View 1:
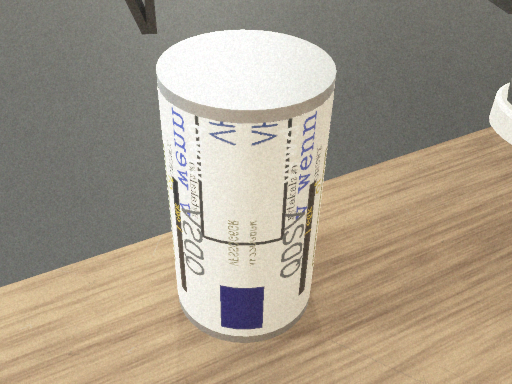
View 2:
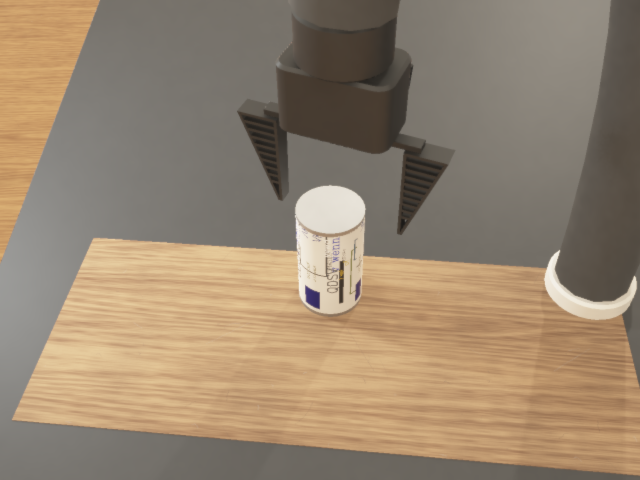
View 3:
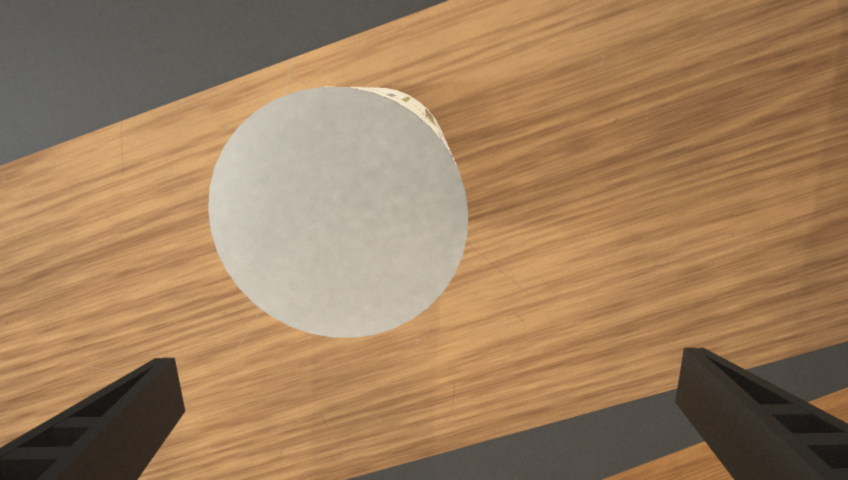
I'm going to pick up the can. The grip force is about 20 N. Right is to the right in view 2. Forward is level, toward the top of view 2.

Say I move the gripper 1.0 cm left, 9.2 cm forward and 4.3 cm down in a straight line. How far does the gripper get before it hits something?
All the way
